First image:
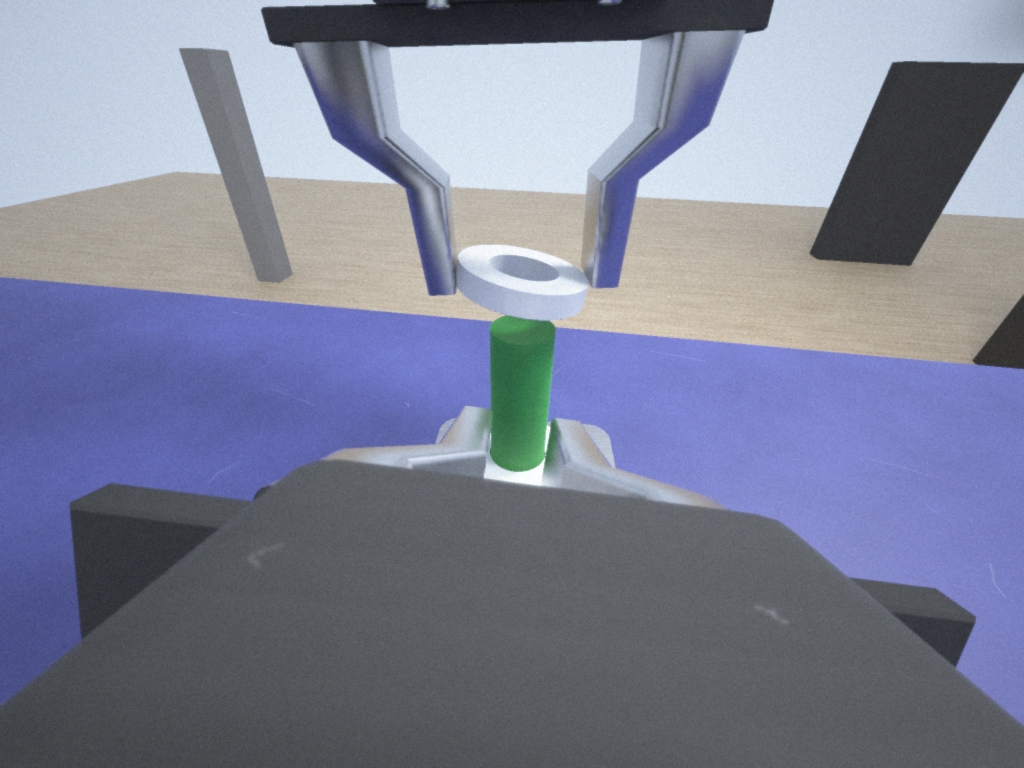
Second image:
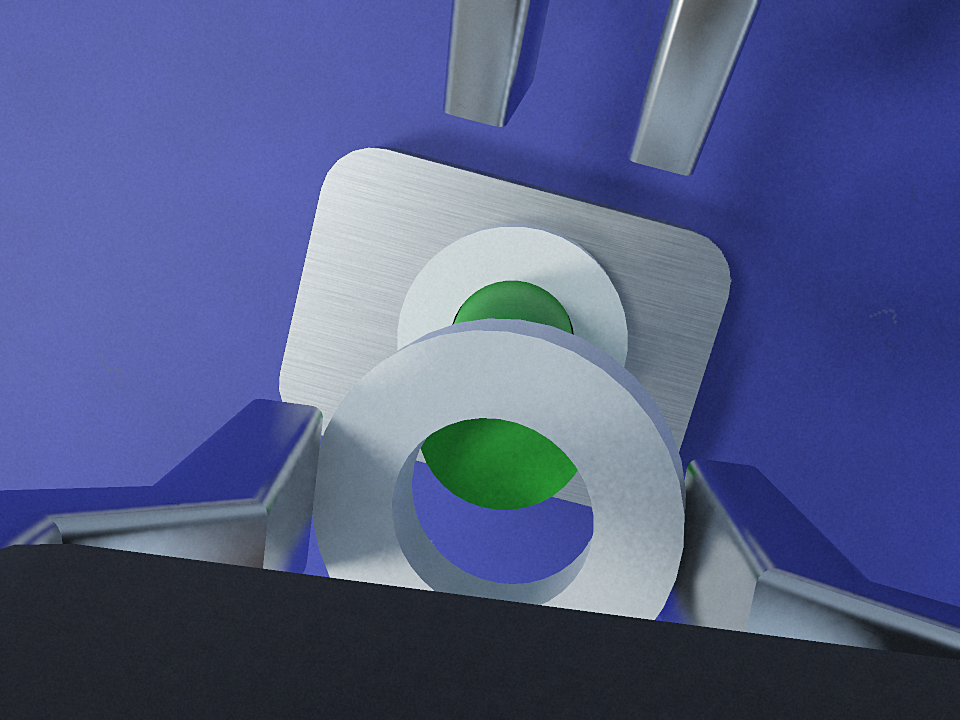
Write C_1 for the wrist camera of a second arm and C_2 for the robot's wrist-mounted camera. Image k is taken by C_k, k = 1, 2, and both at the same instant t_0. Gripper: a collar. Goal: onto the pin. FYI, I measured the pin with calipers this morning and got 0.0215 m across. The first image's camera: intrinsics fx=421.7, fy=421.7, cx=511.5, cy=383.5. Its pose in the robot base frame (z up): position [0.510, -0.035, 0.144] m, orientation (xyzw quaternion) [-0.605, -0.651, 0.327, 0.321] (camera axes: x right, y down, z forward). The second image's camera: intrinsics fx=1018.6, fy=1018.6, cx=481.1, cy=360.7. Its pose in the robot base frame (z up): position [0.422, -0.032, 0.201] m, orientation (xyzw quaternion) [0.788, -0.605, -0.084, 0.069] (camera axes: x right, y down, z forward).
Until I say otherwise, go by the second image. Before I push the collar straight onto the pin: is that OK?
No. Tilt the collar's rear end 9.5° right, pivoting on its leading end. Move the collar 1 mm left and 5 mm to the near side. Then push it straight on.
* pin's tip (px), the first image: (522, 328)
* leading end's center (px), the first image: (519, 291)
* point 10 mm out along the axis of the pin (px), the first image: (524, 299)
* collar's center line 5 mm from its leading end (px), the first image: (522, 276)
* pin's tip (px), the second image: (503, 428)
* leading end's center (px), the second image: (504, 493)
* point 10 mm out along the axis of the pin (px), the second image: (501, 452)
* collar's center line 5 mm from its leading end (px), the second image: (496, 508)
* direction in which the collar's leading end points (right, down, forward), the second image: [0.21, -0.20, 0.96]
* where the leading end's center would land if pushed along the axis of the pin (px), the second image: (506, 464)
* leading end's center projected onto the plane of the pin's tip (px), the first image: (518, 321)

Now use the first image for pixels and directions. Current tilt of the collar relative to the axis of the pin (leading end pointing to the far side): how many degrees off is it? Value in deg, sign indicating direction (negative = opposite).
-2.0

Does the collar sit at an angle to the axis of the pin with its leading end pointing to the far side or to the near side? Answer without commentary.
near side
